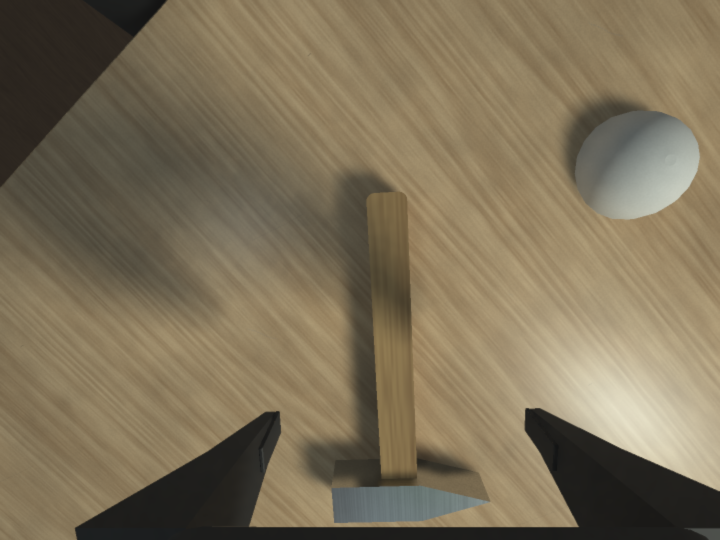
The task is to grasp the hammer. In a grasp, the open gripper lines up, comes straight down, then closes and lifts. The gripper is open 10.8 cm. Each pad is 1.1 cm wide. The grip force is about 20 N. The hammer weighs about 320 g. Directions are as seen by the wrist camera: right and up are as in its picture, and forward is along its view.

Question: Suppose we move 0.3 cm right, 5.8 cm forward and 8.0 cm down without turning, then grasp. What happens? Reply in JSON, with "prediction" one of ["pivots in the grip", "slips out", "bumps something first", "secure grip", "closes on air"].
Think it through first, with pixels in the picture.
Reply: Open fingertips: (306, 510) and (484, 510)
Their height above the table: 1.1 cm
Way in: clear.
The fingers overlap it by 1.1 cm from their tips.
They meet a corner or a slope.
That's too steep for friction to hold.
Answer: {"prediction": "slips out"}

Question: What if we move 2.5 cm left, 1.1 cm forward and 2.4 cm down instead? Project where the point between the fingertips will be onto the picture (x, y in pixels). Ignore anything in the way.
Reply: (345, 461)

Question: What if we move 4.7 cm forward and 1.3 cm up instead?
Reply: (391, 362)

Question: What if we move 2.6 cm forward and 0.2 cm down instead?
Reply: (395, 401)

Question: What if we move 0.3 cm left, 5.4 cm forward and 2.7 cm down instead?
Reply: (385, 427)
